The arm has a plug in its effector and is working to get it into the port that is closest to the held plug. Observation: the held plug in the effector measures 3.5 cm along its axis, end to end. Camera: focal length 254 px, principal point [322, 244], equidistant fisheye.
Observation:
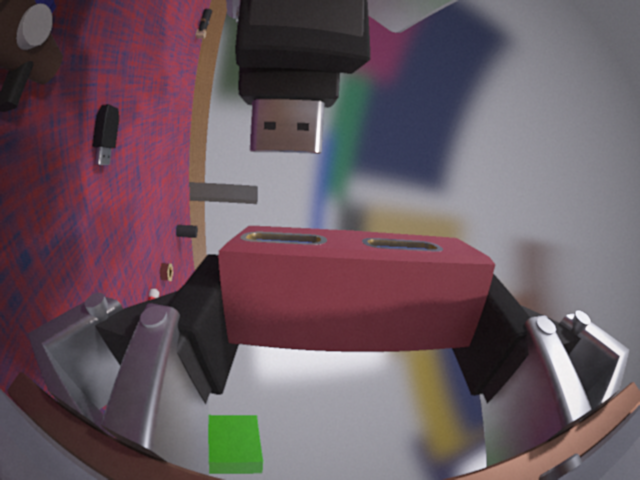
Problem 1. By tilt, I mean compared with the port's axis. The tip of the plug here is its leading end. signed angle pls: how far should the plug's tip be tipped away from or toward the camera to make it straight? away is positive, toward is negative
-1.7°
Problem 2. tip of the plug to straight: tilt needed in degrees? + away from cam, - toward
-1.7°
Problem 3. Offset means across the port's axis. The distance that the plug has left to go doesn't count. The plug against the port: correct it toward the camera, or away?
toward the camera
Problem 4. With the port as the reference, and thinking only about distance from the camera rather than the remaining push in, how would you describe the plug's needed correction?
Closer to the camera
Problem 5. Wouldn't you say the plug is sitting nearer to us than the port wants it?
No
